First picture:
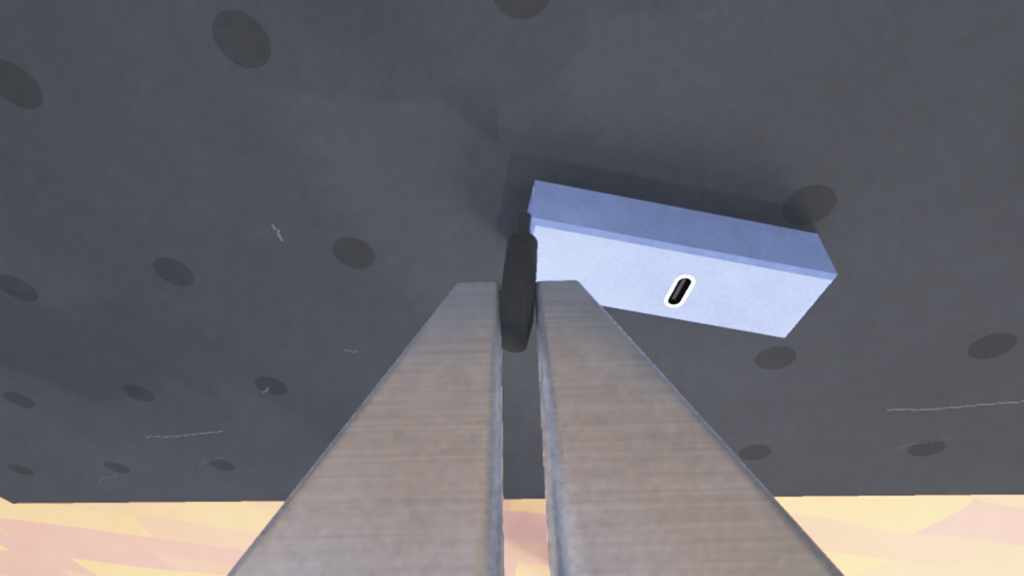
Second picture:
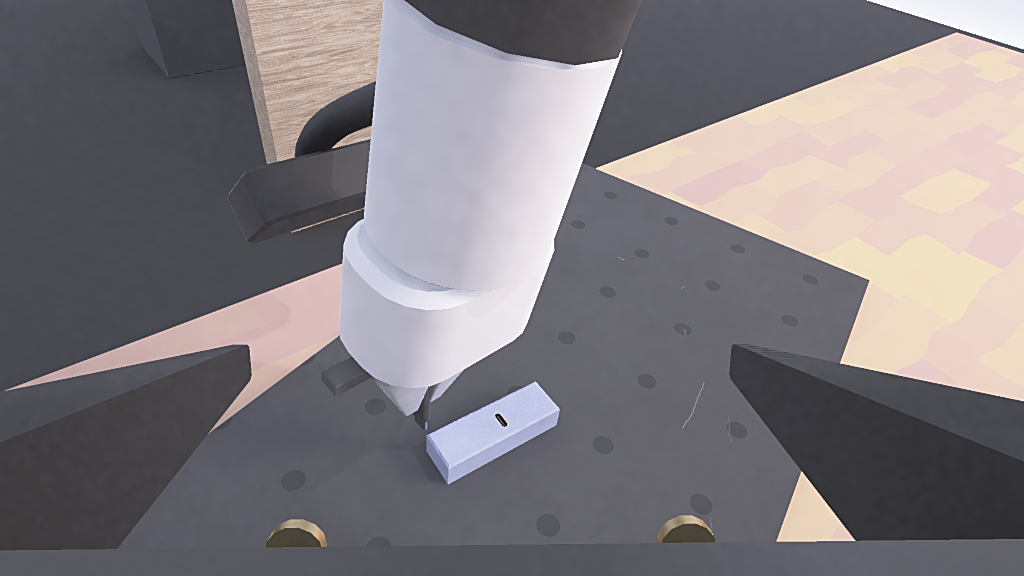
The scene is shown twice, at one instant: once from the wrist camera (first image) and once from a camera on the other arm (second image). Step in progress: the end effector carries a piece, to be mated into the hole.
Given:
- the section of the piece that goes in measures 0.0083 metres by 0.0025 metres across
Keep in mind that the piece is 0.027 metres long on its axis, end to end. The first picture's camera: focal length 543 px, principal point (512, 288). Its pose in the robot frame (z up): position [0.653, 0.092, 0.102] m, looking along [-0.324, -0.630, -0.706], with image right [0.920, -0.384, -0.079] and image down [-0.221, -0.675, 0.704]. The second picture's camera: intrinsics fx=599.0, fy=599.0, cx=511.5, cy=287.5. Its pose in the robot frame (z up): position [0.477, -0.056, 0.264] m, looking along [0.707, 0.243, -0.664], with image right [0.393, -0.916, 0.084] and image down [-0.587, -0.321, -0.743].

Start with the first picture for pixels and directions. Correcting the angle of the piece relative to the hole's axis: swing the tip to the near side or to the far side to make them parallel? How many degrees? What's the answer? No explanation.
0 degrees
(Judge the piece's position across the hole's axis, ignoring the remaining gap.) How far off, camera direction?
26.1 mm too close to the camera.
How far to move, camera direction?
26.1 mm away from the camera.
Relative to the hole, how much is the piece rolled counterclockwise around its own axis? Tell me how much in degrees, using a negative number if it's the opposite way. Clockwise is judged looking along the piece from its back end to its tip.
+10
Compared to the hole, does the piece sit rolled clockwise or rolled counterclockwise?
Counterclockwise
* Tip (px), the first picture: (524, 228)
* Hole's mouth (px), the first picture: (679, 291)
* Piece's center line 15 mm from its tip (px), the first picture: (519, 283)
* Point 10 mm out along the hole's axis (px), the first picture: (685, 325)
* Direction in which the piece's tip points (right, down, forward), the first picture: [0.08, -0.70, 0.71]
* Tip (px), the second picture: (420, 424)
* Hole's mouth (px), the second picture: (501, 420)
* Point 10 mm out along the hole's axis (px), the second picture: (502, 407)
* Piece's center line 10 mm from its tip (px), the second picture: (420, 411)
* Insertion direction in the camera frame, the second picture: [-0.08, 0.74, 0.66]
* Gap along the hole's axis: 6.1 mm
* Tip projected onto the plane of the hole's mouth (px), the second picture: (421, 431)
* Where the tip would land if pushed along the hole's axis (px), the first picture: (526, 209)
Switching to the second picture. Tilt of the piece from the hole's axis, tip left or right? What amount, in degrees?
0 degrees
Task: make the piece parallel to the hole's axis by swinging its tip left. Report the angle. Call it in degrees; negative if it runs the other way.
0
